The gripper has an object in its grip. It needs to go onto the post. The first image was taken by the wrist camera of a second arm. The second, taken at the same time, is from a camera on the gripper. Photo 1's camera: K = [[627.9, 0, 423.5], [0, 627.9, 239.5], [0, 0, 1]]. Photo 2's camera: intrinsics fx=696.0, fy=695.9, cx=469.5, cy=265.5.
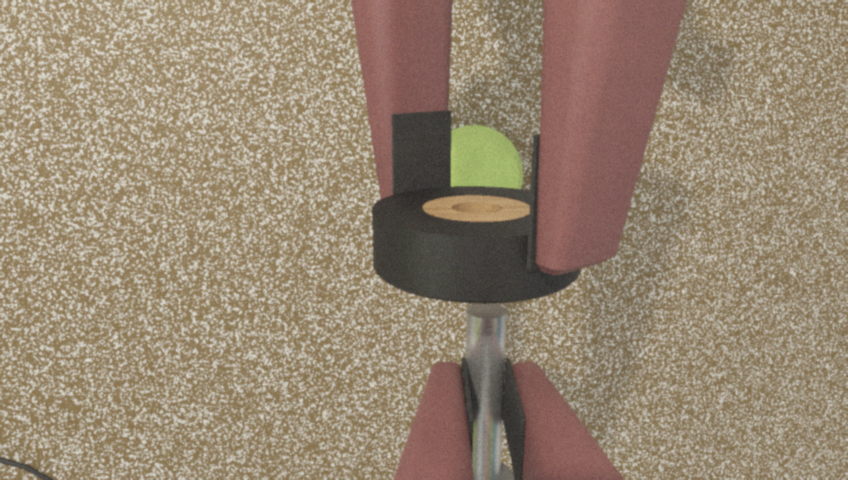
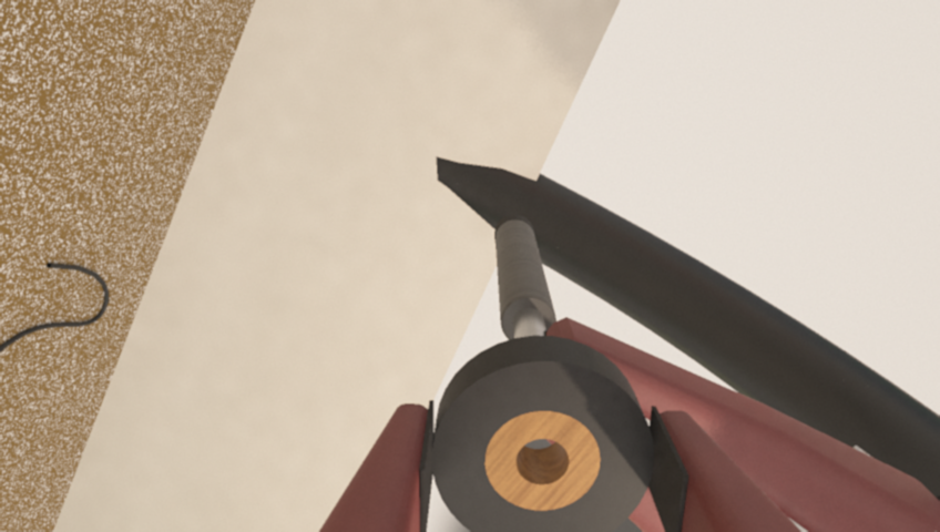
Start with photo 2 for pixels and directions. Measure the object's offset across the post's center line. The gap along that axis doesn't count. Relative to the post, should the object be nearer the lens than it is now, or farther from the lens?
Nearer
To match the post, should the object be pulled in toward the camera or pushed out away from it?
Pulled in
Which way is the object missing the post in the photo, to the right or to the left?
It's missing it to the left.
